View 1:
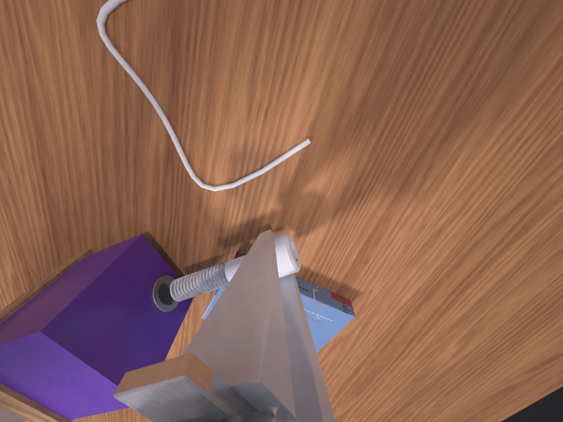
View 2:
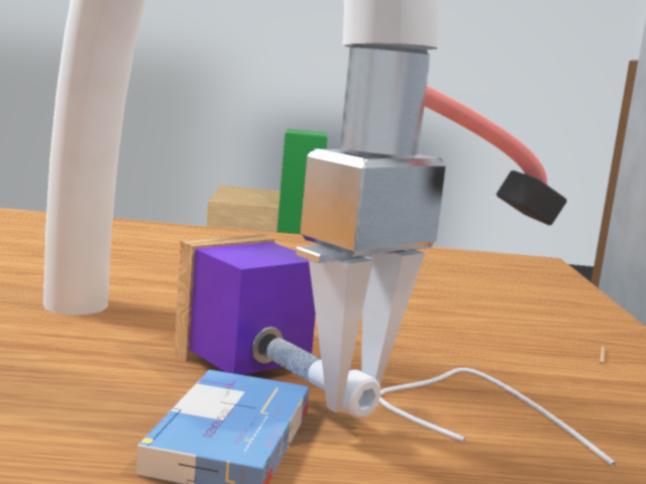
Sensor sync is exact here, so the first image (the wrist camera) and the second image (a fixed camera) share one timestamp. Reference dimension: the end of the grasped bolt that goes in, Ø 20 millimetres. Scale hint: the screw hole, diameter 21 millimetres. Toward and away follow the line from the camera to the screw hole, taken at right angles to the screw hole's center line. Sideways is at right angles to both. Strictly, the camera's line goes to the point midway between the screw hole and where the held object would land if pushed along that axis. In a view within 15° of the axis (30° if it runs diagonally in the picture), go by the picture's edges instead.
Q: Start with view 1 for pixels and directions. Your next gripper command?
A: It's lined up and straight, so slide it straight in.
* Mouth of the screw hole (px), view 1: [167, 292]
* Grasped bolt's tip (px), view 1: [177, 290]
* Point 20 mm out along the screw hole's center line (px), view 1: [186, 286]
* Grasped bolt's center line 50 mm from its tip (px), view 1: [227, 273]
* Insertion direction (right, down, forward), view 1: [-0.92, 0.34, 0.20]
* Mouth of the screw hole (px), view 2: [268, 345]
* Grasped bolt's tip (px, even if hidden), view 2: [275, 349]
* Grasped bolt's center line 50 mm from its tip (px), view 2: [314, 370]
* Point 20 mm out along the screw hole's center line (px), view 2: [282, 353]
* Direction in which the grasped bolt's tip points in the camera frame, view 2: [-0.64, -0.23, 0.73]
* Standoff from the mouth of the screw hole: 10.8 mm
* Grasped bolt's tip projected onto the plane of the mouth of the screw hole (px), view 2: [268, 344]
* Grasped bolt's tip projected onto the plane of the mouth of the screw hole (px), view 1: [167, 293]
